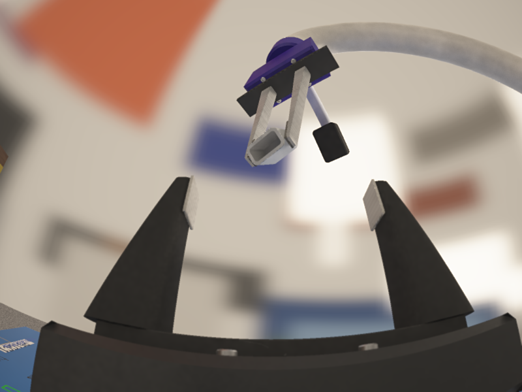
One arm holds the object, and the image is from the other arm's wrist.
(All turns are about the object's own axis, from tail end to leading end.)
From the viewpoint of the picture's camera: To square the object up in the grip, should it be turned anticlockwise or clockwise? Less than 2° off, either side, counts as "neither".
clockwise
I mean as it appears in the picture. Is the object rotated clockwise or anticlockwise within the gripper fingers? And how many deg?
anticlockwise, 10°
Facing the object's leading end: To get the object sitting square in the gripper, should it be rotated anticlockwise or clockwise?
clockwise
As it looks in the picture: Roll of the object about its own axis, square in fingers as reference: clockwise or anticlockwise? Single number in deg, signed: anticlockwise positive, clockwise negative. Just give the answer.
10
